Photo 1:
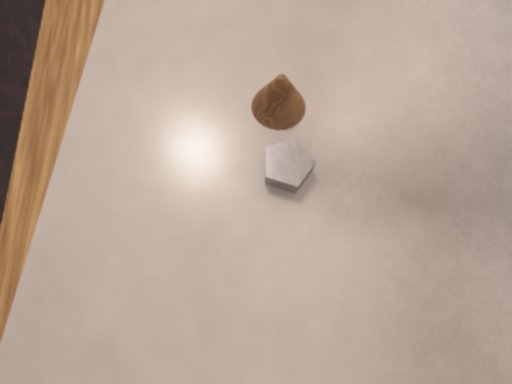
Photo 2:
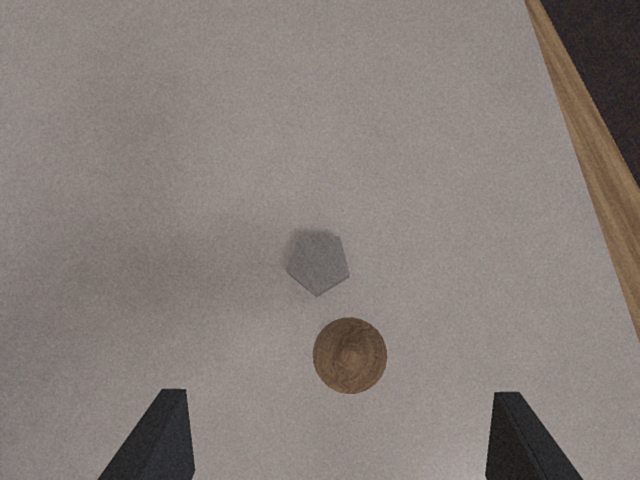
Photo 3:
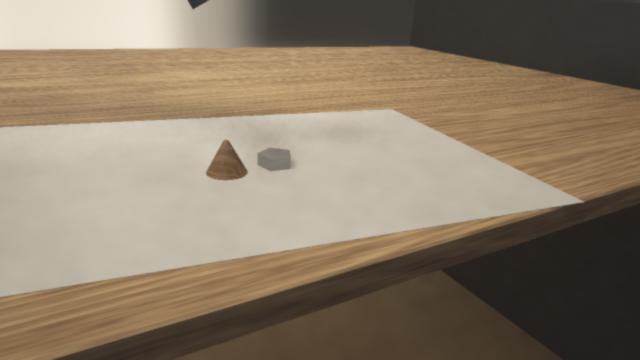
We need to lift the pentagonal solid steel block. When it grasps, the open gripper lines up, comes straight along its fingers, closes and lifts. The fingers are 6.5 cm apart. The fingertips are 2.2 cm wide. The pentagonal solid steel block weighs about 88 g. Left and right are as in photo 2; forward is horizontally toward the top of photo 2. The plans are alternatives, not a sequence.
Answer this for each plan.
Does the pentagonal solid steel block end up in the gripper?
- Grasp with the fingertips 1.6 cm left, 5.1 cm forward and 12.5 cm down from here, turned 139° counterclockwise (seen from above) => No
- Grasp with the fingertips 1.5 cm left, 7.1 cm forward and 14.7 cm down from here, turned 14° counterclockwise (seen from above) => Yes
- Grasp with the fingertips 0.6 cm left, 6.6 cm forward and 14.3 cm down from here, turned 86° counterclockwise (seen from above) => No
